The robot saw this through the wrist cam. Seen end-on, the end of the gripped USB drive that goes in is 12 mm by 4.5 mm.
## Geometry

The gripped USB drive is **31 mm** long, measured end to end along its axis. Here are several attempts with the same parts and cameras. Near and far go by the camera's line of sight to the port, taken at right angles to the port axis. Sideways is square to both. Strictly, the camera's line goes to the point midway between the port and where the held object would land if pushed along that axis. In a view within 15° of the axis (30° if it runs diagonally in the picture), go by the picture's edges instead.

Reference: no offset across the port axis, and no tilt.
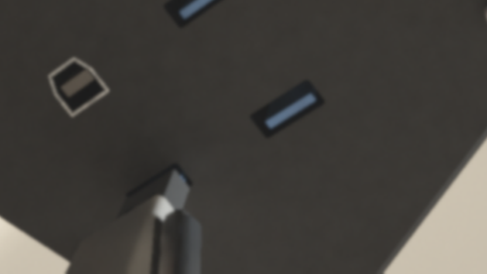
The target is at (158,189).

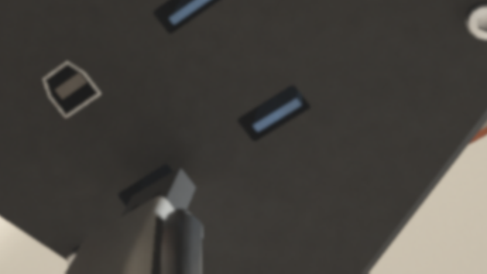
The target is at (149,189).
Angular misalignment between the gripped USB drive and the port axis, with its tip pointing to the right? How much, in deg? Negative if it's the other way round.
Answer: 2
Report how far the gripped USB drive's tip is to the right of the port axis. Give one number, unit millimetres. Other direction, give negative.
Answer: 2.4
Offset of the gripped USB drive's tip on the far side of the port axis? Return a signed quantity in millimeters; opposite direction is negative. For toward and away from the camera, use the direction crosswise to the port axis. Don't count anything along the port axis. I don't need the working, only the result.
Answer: -4.2
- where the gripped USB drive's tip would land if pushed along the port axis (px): (169,178)

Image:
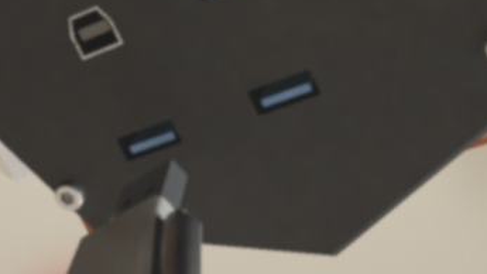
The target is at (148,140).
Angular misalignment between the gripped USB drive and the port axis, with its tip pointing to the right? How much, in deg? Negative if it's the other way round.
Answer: -6
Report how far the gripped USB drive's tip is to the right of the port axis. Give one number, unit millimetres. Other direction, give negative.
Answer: 4.3
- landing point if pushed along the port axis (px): (171,147)

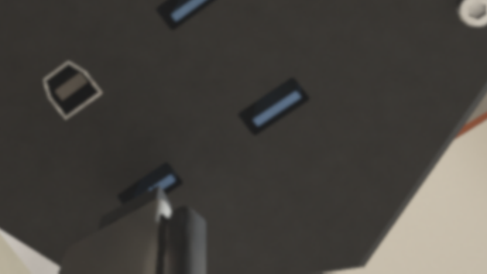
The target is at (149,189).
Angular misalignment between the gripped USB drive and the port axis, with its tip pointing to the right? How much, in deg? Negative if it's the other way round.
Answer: -5
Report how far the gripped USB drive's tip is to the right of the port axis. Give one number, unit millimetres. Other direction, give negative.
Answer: -0.8
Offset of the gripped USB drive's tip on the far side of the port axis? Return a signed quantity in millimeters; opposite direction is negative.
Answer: 1.4
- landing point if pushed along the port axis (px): (142,194)

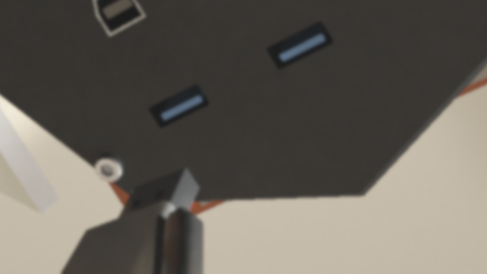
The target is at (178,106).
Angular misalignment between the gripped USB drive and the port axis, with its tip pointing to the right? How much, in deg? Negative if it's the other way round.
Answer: 3
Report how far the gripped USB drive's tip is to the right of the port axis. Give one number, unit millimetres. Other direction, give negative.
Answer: 3.8
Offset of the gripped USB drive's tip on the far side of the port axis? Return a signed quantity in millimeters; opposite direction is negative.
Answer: 2.3
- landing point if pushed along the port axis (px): (191,123)

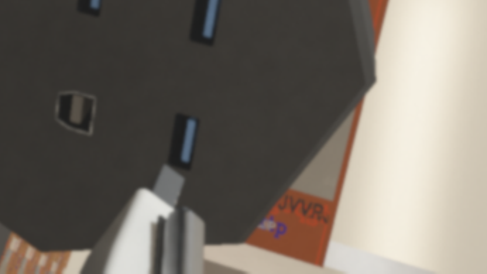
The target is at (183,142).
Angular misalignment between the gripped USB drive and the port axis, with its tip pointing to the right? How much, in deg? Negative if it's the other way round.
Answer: -1
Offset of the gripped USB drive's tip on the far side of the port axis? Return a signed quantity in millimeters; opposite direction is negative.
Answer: -2.6
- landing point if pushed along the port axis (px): (184,130)

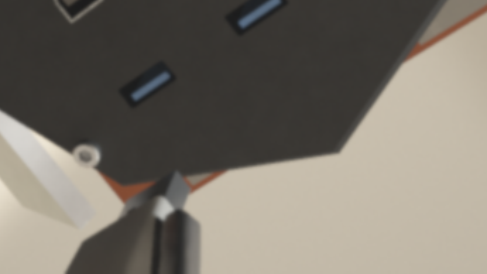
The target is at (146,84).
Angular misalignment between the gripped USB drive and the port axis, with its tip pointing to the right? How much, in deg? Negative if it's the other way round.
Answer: 2
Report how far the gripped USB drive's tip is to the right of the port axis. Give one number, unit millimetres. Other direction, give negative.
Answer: 10.7
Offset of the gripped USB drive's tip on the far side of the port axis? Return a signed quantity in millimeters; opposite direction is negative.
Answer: 5.0
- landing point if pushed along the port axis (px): (184,126)

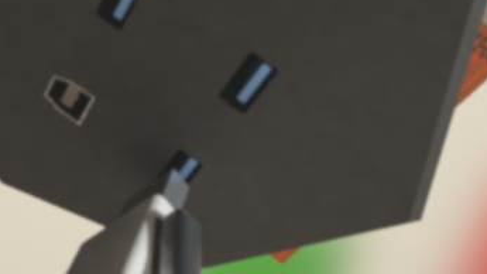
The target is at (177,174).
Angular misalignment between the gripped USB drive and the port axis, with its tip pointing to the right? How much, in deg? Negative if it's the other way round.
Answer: -4
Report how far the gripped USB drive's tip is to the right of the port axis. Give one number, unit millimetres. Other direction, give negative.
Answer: -1.7
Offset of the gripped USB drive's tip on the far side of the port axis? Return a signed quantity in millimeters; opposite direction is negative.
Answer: 3.0
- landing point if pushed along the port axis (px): (165,178)
